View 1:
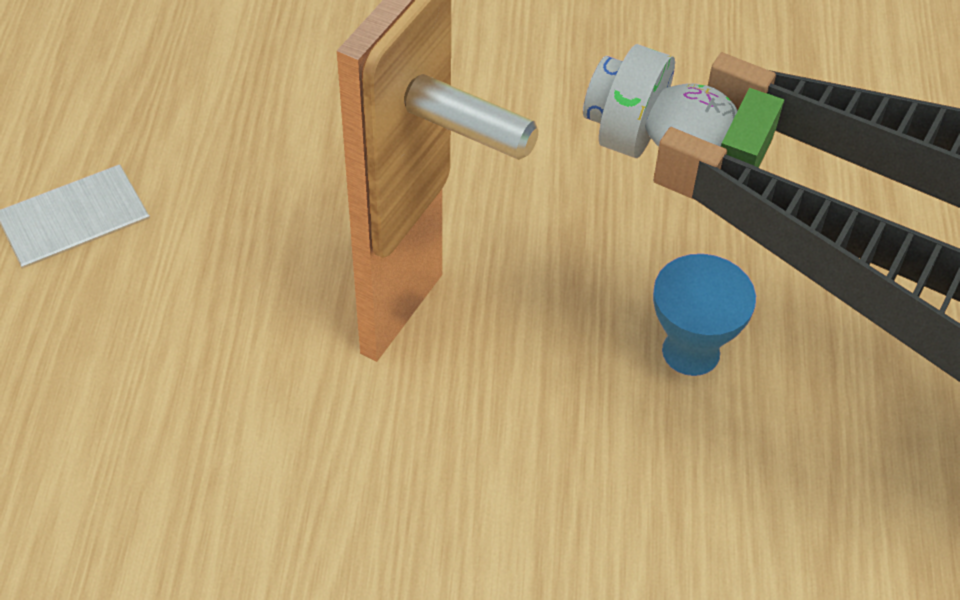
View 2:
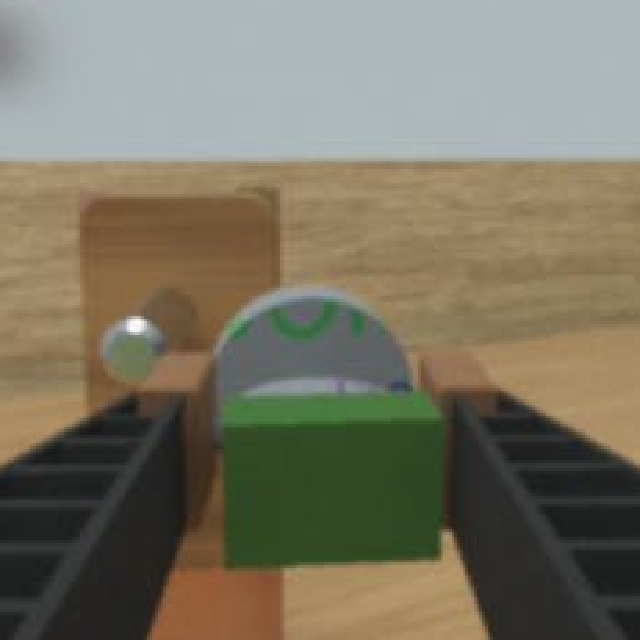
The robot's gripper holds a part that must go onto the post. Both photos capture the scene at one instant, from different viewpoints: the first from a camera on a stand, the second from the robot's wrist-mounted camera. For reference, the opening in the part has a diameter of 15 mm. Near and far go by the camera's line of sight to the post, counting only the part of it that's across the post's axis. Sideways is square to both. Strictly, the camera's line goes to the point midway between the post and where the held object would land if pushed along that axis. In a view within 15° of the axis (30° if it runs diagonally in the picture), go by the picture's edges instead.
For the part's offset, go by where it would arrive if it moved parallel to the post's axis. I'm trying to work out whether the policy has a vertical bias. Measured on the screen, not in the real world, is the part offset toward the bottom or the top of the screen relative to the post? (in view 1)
Top
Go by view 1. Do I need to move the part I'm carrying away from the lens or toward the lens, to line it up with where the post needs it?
I need to move it toward the lens.
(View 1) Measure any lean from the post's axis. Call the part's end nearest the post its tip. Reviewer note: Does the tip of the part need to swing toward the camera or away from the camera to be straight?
The tip needs to swing 3.7° away from the camera.
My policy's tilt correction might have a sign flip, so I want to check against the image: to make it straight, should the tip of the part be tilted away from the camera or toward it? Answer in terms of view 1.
The tip should be tilted away from the camera.
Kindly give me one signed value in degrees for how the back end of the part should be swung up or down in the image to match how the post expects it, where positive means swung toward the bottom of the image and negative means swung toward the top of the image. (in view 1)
+2.8°
